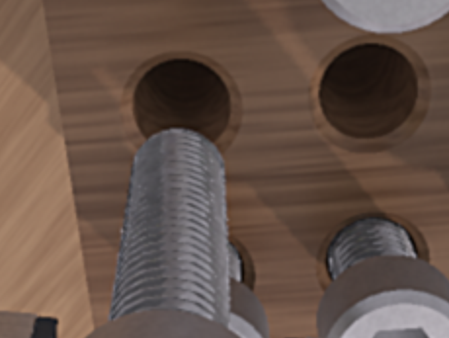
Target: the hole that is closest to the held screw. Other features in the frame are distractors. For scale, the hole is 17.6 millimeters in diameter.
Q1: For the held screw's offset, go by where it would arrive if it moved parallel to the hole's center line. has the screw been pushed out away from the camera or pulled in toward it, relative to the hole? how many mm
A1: pushed out away from the camera, 5.6 mm
